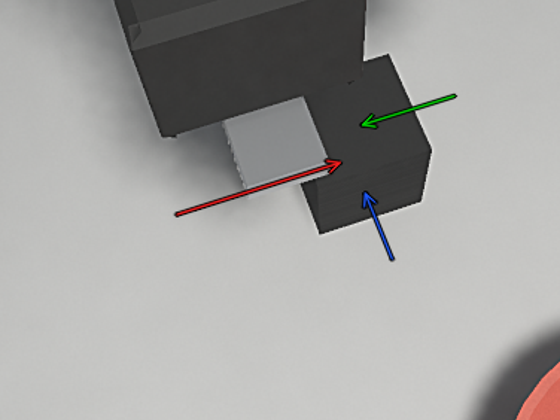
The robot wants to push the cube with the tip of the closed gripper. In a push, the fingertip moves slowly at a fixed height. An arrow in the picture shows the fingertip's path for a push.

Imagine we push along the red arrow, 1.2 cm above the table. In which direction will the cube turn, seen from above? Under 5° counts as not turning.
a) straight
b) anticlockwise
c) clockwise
a
